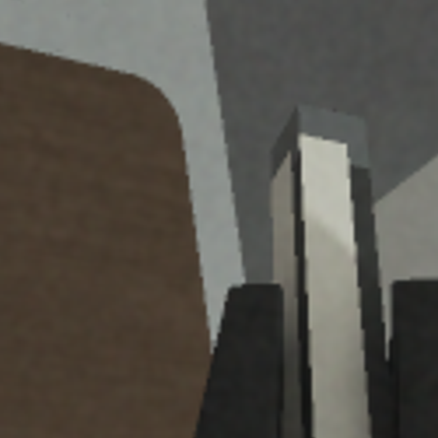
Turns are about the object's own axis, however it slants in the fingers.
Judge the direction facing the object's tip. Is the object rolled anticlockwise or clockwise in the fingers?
anticlockwise
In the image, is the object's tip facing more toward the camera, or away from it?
away
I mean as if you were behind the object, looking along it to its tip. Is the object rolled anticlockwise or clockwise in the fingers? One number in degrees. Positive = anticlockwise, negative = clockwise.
-23
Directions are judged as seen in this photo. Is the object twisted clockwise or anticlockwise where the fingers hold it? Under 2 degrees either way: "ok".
clockwise
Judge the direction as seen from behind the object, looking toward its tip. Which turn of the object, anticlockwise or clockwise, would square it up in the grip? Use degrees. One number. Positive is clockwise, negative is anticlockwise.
-23
